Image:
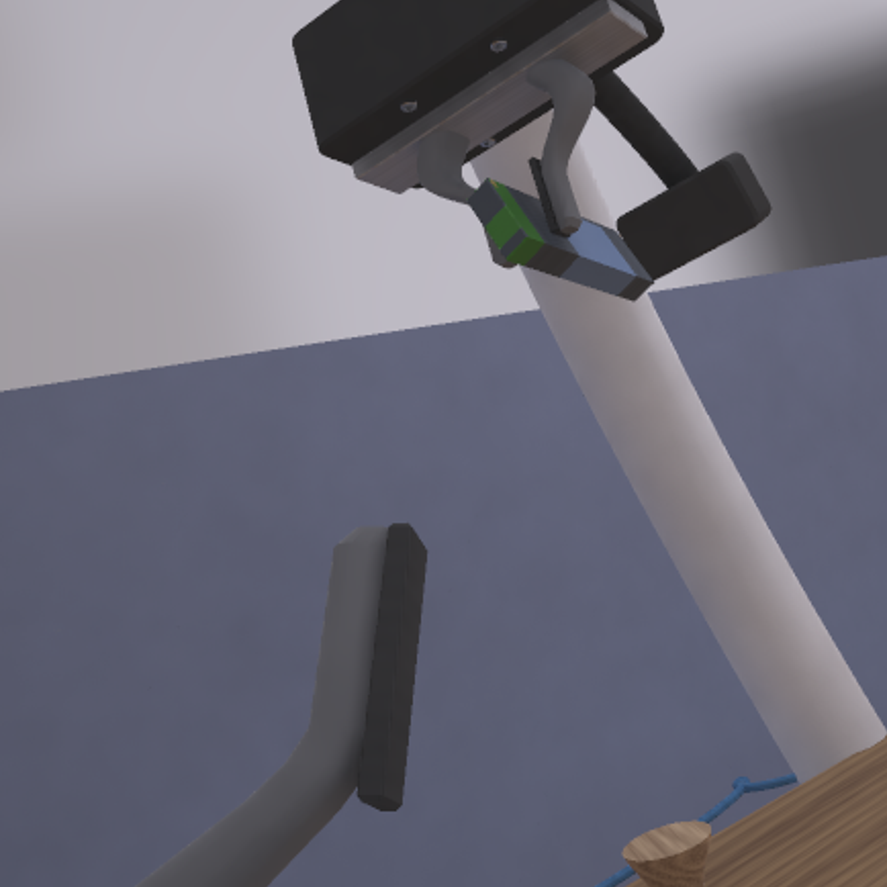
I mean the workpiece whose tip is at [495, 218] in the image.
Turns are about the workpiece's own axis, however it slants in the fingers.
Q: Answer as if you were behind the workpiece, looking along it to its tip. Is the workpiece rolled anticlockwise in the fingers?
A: no
